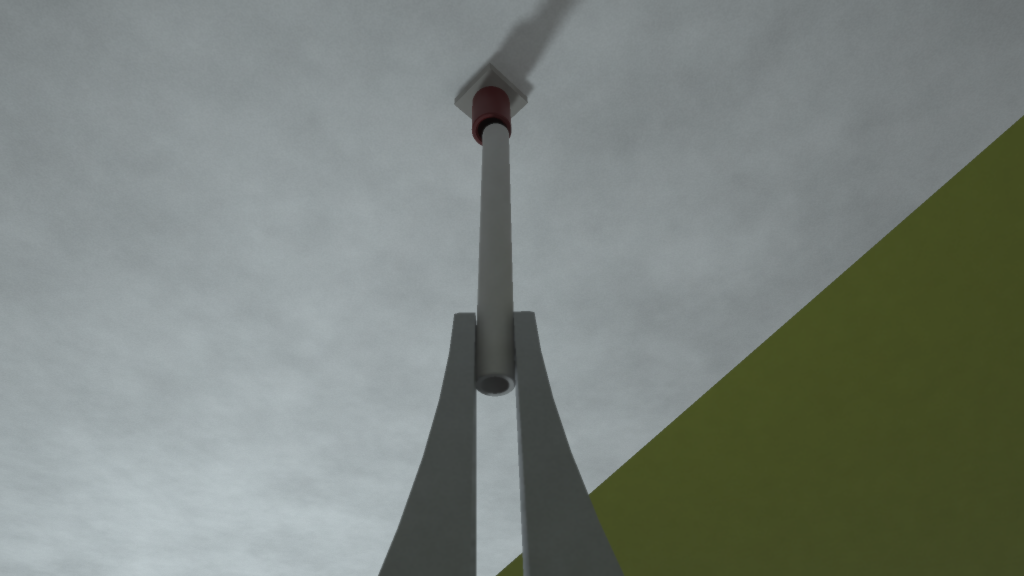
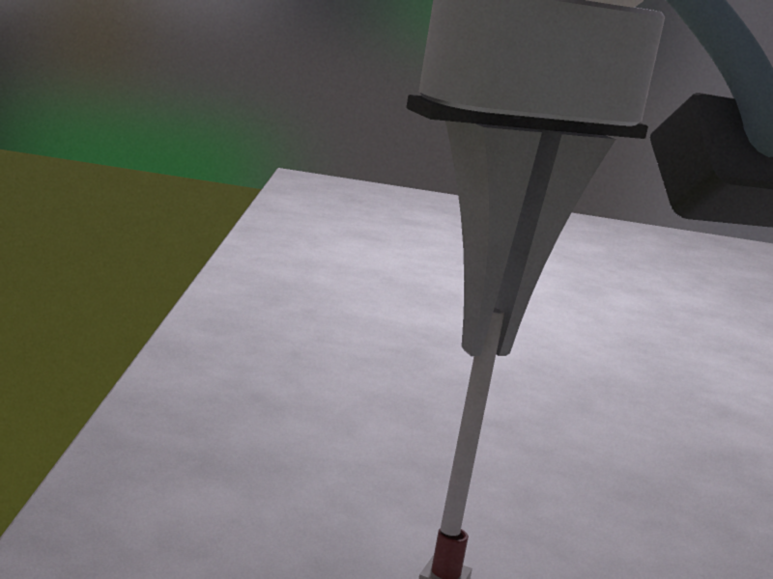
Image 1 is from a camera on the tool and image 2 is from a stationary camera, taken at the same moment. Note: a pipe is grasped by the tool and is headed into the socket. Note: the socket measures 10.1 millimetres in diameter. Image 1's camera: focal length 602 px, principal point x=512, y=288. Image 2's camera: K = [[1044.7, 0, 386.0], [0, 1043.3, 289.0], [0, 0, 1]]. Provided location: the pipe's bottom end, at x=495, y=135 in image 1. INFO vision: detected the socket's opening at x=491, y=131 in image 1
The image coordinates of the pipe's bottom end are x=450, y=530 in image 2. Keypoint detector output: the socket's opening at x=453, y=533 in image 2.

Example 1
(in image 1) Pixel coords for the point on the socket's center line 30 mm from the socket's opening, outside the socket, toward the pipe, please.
x=492, y=178
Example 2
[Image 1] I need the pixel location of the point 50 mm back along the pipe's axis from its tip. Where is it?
x=495, y=223
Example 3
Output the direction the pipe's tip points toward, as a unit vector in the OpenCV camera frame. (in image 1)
[-0.02, -0.71, 0.70]
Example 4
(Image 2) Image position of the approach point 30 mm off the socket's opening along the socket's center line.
x=464, y=476
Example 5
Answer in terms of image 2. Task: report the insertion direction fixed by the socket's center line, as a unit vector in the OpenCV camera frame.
[-0.15, 0.95, 0.29]
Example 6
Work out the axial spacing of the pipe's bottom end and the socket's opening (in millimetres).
1.3 mm
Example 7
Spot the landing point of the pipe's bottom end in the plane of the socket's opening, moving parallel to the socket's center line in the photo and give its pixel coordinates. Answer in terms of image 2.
x=449, y=532
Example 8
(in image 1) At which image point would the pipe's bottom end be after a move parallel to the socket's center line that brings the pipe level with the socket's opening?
x=495, y=133
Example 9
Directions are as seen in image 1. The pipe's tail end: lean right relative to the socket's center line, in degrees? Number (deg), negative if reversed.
-1
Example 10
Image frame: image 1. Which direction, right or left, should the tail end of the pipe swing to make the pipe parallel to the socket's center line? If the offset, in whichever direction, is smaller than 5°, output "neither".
neither
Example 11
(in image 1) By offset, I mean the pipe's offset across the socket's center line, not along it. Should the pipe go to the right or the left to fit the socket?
It should go to the left.
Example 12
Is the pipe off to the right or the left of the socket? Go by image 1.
It's off to the right.
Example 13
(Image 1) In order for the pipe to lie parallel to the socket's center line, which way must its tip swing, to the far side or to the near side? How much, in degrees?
far side, 1°
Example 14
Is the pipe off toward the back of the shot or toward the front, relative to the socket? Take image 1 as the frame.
Toward the back
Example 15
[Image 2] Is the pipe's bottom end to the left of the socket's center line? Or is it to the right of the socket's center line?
left
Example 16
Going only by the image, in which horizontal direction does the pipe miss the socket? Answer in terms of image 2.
Leftward
